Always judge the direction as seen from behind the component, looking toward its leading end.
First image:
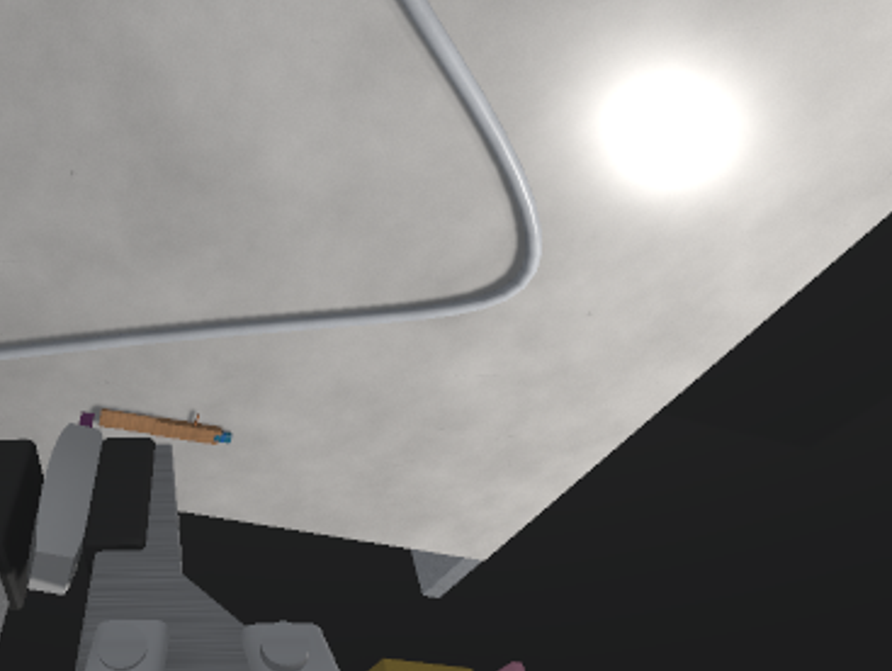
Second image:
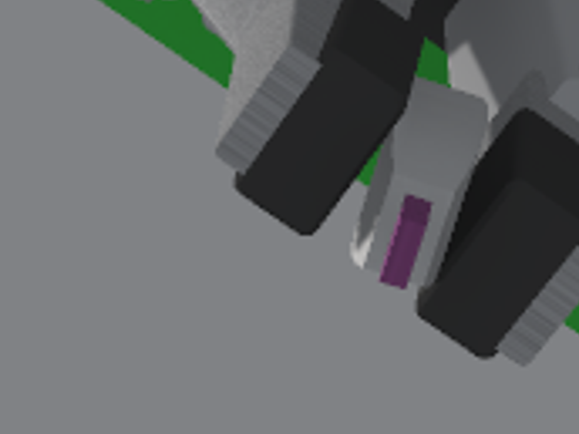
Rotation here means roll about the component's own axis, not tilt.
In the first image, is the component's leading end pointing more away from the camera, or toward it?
away
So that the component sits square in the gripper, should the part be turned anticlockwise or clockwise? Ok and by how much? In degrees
18° anticlockwise
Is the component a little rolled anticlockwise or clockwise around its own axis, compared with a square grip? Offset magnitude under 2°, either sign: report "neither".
clockwise
